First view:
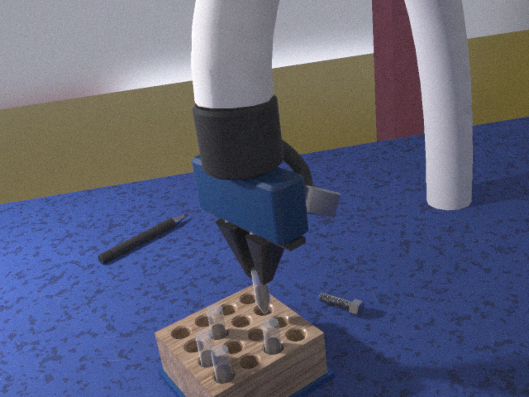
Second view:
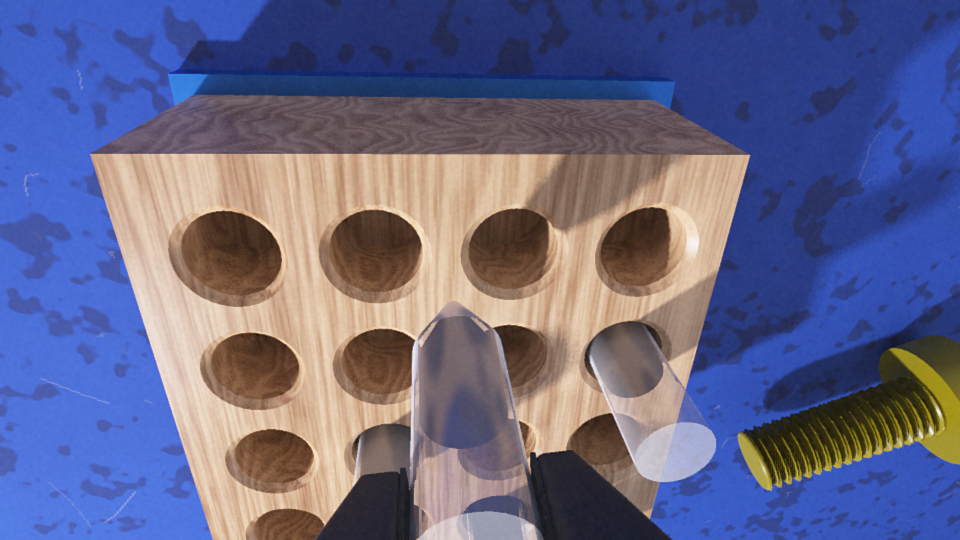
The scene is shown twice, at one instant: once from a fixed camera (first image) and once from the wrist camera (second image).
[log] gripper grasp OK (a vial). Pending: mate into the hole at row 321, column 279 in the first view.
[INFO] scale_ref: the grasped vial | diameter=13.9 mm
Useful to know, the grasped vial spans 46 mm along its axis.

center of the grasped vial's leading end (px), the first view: (264, 312)
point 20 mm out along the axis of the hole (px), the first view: (277, 302)
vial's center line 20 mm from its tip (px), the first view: (262, 294)
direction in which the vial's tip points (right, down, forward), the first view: [0.11, 0.90, 0.42]
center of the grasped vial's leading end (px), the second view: (453, 309)
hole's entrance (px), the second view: (514, 254)
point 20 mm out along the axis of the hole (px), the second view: (535, 315)
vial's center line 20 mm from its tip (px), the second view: (461, 385)
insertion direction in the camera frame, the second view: [-0.10, -0.48, 0.87]
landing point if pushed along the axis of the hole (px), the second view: (451, 289)
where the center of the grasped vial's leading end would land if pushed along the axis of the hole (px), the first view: (265, 318)
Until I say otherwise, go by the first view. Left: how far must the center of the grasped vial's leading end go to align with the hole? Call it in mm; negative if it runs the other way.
-12
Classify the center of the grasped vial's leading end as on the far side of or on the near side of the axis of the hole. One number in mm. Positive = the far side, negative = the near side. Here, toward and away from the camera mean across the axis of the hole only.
6
